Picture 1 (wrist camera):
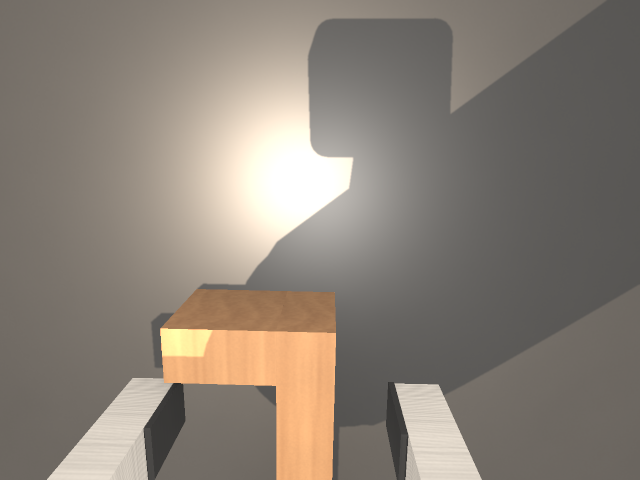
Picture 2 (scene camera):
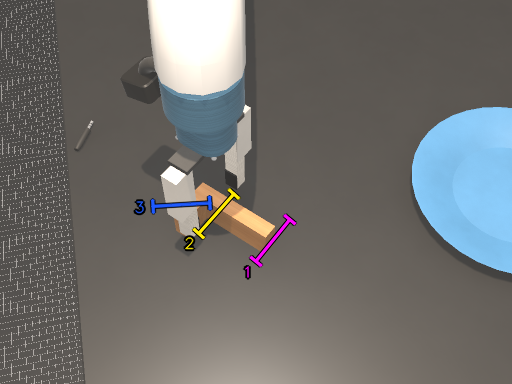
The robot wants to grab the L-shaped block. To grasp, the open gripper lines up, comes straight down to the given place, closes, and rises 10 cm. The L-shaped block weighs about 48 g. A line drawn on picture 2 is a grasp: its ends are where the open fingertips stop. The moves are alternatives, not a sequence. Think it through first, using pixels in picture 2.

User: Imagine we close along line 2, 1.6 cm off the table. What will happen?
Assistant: Open fingertips: (198, 233) and (233, 194)
Way in: clear.
The fingers overlap it by 1.8 cm from their tips.
Width at the pads: 1.7 cm
Once gripped, the pads press on it head-on.
Weight: about 48 g
Center of mass: (222, 217), 1.1 cm horizontally from the middle of where it's gripped
The pads can hold that.
Answer: It's held firmly, and lifts cleanly.

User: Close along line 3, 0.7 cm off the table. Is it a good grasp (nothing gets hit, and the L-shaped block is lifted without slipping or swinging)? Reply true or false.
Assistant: Open fingertips: (153, 206) and (209, 202)
Way in: a finger hits the L-shaped block at (209, 186).
Answer: false
